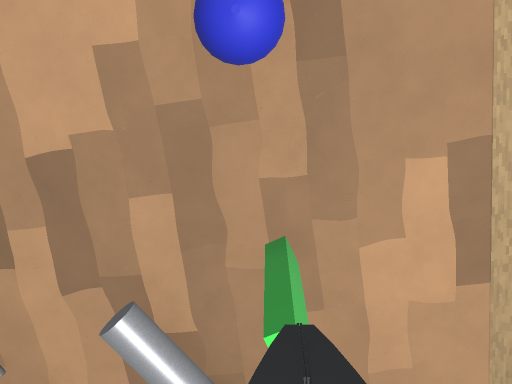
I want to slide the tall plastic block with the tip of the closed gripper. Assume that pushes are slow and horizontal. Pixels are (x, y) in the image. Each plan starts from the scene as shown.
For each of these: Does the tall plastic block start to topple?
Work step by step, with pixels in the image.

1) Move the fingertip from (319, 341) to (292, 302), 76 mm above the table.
Center of mass: (285, 292)
The push is 76 mm up, and the edge of the base is 15 mm past the center of mass.
Tipping takes table friction over about 0.2, and most tables have more.
Answer: Yes

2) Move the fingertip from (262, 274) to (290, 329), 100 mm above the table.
Center of mass: (285, 292)
The push is 100 mm up, and the edge of the base is 13 mm past the center of mass.
Tipping takes table friction over about 0.1, and most tables have more.
Answer: Yes
